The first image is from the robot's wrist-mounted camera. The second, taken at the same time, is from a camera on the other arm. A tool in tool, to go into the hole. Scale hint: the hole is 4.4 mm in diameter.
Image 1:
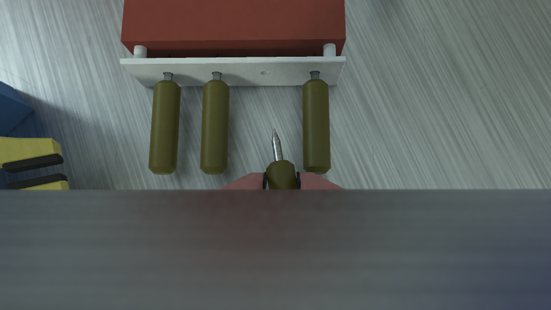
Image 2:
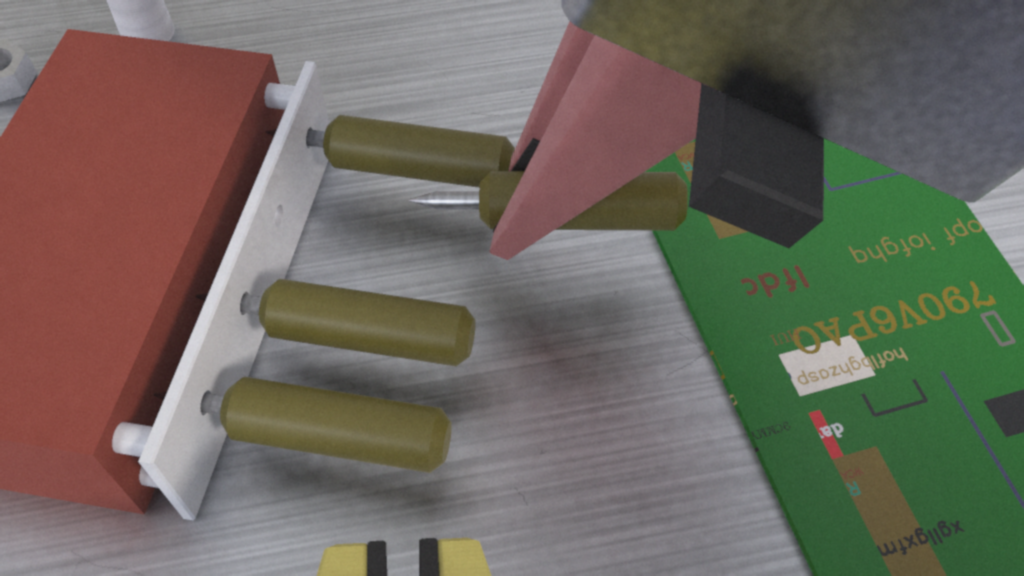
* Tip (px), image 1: (274, 128)
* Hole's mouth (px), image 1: (265, 73)
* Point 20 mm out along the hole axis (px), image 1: (265, 118)
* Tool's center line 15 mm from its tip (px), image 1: (279, 166)
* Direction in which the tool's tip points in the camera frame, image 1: [-0.15, -0.97, 0.21]
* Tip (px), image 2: (409, 200)
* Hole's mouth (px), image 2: (279, 215)
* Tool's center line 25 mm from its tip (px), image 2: (541, 200)
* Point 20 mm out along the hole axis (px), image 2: (378, 229)
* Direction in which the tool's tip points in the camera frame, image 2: [-1.00, -0.01, 0.04]
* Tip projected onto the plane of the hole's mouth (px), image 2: (278, 182)
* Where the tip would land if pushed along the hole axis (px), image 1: (274, 67)
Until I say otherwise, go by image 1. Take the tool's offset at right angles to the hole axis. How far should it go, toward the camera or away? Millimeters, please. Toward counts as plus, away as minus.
-6.0 mm
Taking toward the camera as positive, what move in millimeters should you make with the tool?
-6.0 mm
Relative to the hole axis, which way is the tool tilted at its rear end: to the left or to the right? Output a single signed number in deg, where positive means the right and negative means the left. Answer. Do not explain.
8.5
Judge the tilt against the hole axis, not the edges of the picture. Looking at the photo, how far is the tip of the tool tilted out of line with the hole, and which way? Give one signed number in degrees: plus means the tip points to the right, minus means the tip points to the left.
-8.5°
